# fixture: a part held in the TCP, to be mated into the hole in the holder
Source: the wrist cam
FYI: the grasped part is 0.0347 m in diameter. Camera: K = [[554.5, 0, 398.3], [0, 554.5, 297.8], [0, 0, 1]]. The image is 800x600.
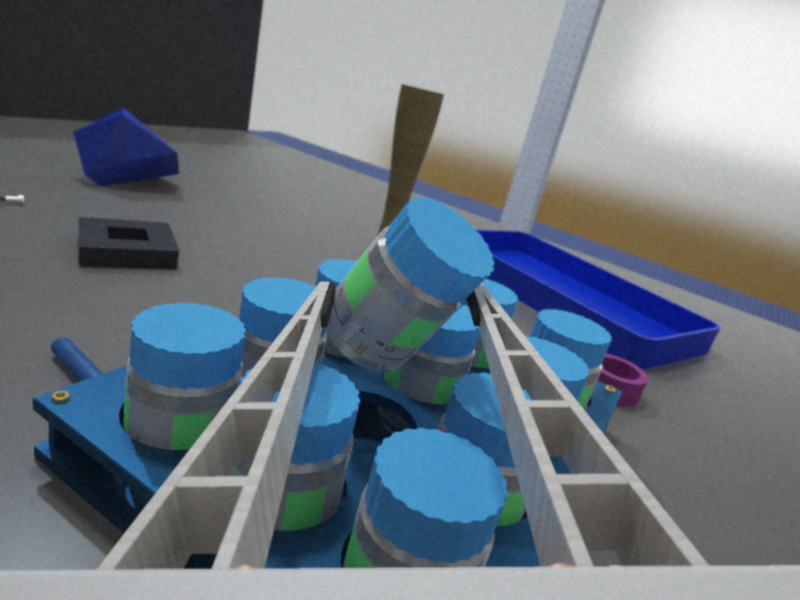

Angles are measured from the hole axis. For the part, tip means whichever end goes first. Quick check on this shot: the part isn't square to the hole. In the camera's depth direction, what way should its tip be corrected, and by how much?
Toward the camera, 16°

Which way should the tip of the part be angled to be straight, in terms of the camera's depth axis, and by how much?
Toward the camera, 16°

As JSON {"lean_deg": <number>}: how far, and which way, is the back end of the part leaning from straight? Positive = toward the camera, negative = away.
{"lean_deg": 16}

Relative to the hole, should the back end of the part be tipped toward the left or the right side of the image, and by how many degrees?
Toward the left side, 23 degrees

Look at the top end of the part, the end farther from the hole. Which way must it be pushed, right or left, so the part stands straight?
Left

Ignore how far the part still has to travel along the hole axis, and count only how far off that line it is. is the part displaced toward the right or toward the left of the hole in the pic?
toward the left

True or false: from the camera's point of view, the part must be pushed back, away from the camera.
False

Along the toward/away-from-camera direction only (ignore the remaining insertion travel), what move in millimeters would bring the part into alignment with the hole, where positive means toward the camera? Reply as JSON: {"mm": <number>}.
{"mm": 5.6}
